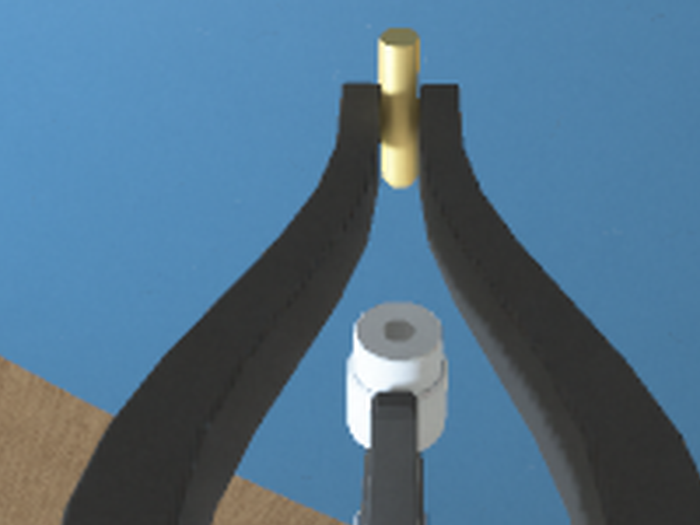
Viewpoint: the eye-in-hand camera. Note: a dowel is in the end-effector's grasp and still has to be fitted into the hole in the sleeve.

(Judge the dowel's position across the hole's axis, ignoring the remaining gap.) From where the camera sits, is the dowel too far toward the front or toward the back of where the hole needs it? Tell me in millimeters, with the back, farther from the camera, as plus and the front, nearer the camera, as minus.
-17.7 mm
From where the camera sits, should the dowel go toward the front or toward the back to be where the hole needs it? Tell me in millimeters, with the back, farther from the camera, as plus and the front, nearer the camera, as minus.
+17.7 mm
